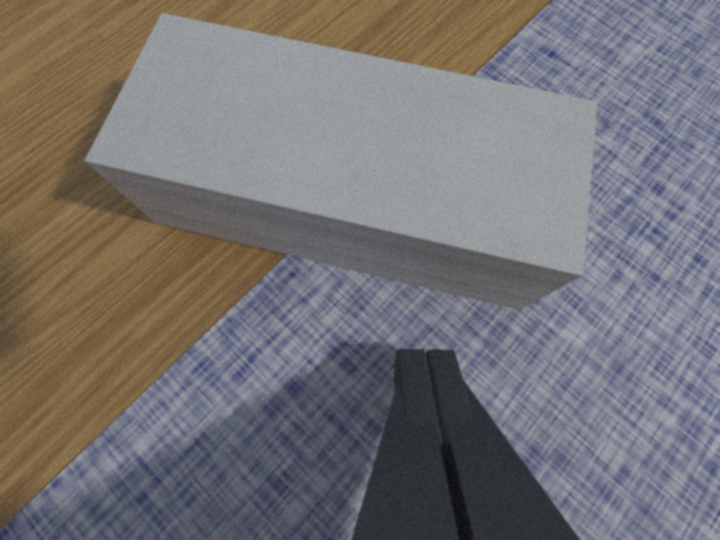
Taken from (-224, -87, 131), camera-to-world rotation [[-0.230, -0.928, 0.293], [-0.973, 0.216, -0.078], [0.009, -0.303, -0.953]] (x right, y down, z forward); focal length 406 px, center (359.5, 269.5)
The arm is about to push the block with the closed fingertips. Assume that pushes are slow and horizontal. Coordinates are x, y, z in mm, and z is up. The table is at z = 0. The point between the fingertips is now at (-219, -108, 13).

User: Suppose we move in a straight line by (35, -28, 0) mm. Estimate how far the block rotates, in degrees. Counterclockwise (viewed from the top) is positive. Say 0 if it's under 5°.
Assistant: 15

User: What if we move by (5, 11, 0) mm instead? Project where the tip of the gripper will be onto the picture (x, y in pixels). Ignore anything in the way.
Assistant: (381, 355)

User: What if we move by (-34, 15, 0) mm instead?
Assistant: (405, 512)
